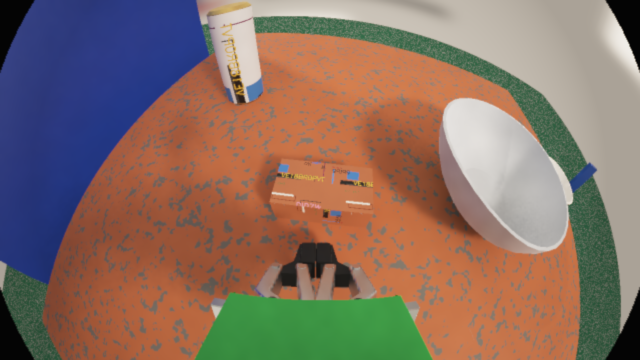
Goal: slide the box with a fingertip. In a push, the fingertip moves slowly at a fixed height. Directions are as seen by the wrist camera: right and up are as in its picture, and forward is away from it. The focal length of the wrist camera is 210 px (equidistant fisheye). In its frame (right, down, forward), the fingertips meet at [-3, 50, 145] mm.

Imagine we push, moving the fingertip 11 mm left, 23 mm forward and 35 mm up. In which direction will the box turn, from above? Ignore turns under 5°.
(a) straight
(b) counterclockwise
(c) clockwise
c
